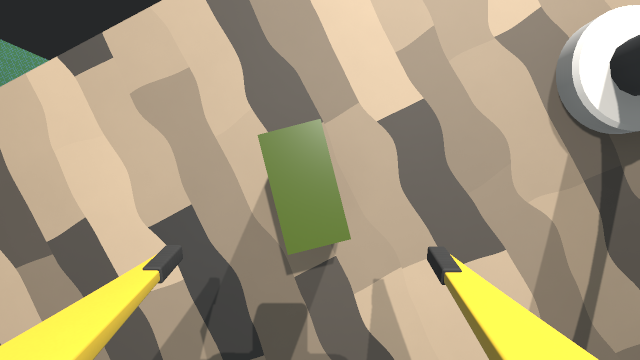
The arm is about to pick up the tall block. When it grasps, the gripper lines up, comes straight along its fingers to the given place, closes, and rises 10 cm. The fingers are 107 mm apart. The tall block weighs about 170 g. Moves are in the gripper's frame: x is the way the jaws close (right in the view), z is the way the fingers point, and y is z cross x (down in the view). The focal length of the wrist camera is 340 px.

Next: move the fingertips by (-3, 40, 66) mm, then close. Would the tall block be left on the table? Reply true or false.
true
